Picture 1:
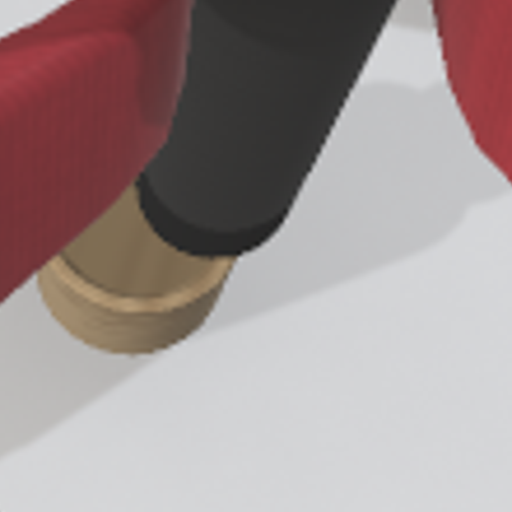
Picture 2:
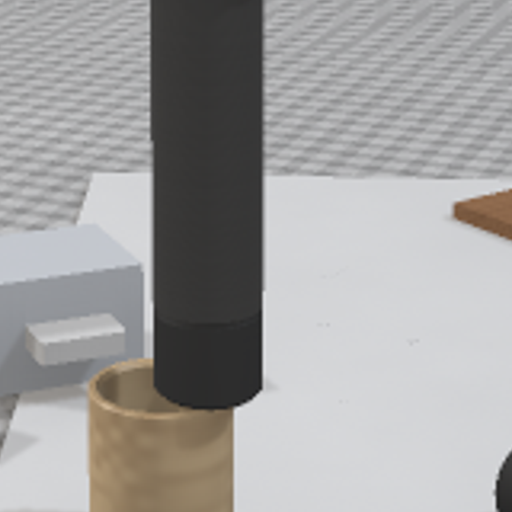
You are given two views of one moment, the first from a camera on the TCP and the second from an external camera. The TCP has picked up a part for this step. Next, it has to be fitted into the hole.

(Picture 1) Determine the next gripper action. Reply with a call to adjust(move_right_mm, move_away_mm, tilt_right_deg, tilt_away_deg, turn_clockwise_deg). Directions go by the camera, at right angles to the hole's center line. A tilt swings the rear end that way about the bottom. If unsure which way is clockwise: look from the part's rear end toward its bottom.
adjust(-6.4, -3.9, 0, 0, 0)
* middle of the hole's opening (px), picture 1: (141, 209)
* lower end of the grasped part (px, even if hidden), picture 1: (214, 187)
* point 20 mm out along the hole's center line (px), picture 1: (152, 153)
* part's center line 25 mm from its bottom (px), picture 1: (239, 112)
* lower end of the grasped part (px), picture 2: (208, 390)
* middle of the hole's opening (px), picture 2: (160, 385)
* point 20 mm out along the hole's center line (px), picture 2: (159, 255)
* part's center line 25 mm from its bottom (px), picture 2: (207, 225)
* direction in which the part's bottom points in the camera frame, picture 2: [0.03, 0.97, 0.24]
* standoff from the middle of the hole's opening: 0.6 mm
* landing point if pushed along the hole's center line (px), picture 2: (208, 394)
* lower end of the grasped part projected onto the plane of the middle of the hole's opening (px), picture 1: (213, 188)
